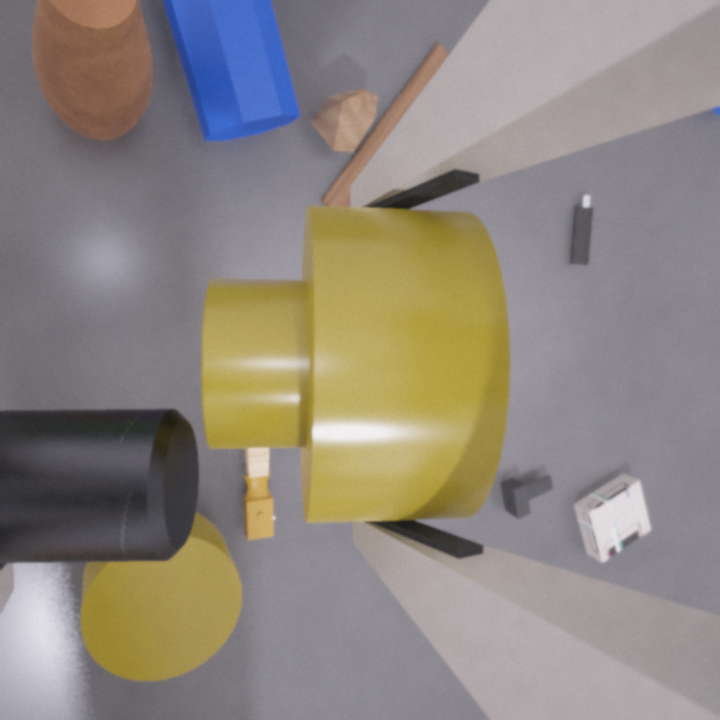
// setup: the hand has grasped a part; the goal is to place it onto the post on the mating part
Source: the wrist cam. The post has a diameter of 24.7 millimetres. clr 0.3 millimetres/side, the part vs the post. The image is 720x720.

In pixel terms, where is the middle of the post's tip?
x=183, y=482

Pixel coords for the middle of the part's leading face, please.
x=211, y=363

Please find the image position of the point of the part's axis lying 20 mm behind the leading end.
x=320, y=363

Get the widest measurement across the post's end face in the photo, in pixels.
129

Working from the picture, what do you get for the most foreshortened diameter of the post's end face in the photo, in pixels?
35

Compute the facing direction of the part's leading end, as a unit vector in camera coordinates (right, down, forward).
[-0.99, -0.01, -0.13]

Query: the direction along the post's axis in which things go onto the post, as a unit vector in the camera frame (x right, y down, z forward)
[-1.00, 0.01, -0.01]

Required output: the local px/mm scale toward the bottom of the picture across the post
6.1

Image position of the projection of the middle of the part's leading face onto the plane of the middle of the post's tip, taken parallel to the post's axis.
x=198, y=363

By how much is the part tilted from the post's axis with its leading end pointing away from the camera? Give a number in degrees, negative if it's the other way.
-7

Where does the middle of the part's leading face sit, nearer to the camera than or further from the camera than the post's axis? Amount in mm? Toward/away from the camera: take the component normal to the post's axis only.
9.0 mm further

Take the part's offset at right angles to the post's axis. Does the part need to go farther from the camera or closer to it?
Closer to the camera, by 9.0 mm.
